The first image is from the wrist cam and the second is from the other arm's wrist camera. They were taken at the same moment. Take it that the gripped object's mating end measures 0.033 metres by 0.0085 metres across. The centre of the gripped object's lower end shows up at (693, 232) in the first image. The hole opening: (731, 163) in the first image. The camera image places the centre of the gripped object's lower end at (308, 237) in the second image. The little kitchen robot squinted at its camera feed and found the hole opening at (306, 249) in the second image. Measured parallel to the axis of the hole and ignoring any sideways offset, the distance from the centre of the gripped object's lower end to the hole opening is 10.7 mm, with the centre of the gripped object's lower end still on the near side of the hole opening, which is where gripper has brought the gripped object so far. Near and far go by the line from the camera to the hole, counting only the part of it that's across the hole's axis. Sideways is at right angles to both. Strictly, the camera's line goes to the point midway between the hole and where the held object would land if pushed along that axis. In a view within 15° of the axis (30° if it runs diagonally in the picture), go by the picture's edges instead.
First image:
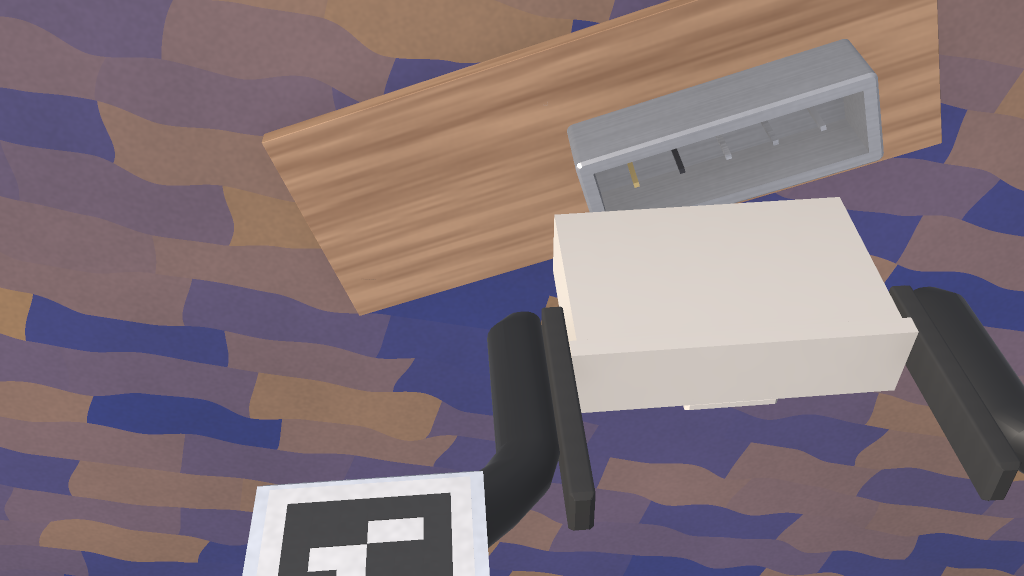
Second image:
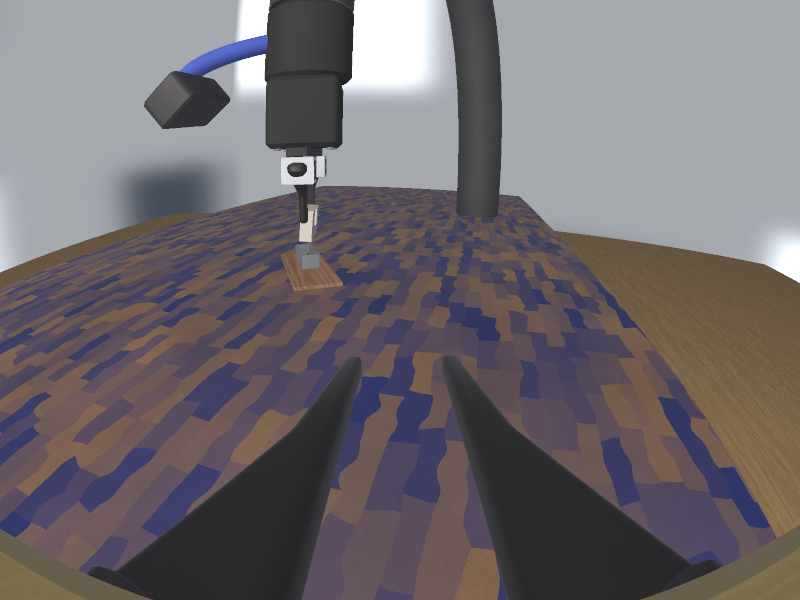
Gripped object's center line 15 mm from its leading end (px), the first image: (723, 324)
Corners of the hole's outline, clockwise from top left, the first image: (593, 173), (863, 90), (869, 152), (610, 229)
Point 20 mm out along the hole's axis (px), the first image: (777, 260)
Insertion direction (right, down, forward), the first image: [-0.07, -0.63, 0.77]
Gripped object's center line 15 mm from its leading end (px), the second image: (309, 216)
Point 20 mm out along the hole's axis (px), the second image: (305, 223)
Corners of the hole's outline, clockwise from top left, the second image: (297, 244), (309, 244), (316, 253), (304, 255)
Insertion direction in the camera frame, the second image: [-0.03, 0.93, 0.36]
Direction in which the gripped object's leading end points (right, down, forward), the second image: [-0.12, 0.93, 0.34]
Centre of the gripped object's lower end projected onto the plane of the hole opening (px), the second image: (308, 251)
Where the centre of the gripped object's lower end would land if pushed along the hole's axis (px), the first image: (674, 182)

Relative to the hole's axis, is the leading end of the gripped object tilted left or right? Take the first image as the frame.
Right

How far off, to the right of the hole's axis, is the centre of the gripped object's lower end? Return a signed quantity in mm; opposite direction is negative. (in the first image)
-7.4

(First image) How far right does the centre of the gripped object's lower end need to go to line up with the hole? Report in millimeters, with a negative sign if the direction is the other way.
7.4

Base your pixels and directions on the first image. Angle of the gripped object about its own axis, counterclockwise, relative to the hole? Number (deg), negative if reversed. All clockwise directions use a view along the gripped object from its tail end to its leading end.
-17

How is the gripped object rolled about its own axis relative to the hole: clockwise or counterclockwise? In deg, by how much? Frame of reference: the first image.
Clockwise, 17°

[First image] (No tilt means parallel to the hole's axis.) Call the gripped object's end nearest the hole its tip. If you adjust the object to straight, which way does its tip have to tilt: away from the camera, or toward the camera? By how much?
Away from the camera, 5 degrees
